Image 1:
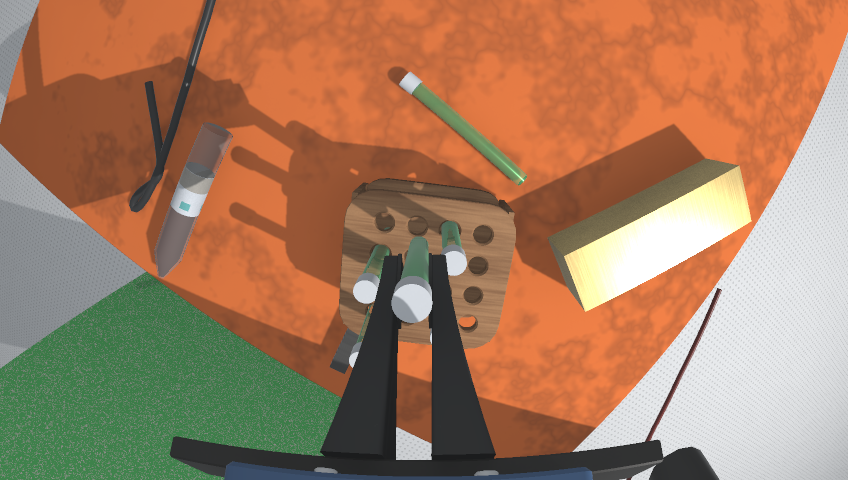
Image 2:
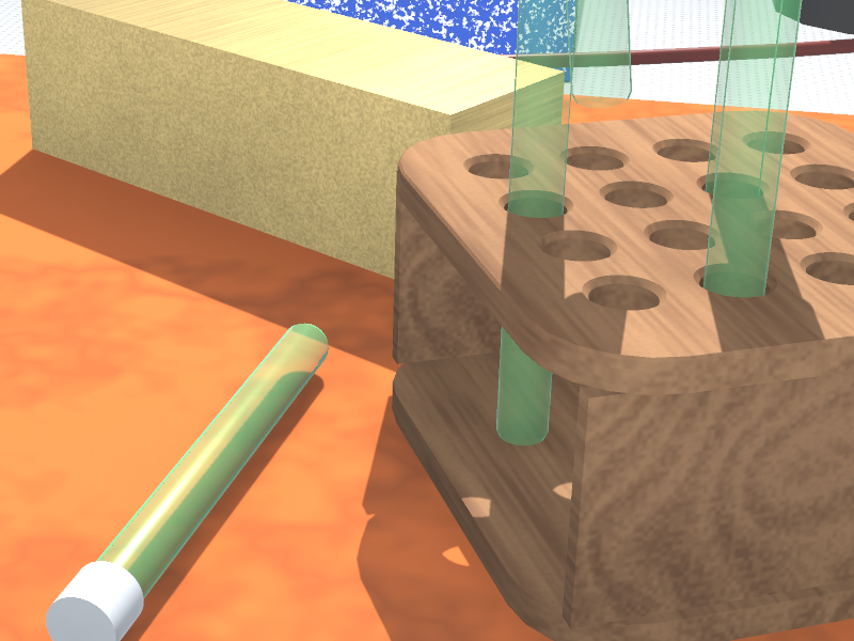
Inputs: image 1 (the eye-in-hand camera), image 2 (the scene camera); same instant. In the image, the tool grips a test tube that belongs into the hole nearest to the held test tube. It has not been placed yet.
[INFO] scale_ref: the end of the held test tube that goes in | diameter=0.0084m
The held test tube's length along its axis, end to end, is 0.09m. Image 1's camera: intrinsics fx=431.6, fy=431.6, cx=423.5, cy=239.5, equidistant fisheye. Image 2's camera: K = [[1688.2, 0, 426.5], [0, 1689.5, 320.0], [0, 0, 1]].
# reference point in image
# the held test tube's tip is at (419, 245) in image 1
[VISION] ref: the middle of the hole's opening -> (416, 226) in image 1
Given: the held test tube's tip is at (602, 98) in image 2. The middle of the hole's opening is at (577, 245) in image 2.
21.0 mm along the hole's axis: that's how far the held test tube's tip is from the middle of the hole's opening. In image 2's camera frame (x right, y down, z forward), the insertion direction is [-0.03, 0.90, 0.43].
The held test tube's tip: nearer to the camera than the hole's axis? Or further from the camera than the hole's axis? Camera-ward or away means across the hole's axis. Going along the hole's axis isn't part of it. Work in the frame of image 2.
further
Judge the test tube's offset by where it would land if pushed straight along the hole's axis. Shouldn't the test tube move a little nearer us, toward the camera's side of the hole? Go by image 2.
Yes
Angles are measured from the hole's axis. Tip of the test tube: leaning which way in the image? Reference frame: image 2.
Right
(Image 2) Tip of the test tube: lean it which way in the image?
Left
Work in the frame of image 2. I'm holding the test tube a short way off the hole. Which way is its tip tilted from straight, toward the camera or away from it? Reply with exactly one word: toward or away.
away
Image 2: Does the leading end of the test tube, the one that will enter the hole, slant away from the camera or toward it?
away
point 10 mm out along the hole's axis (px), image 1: (415, 231)
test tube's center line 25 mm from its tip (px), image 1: (417, 255)
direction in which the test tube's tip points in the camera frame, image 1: [0.01, -0.15, 0.99]
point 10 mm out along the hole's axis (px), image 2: (582, 179)
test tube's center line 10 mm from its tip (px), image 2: (598, 29)
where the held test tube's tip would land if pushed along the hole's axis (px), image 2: (591, 237)
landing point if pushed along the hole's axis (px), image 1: (420, 233)
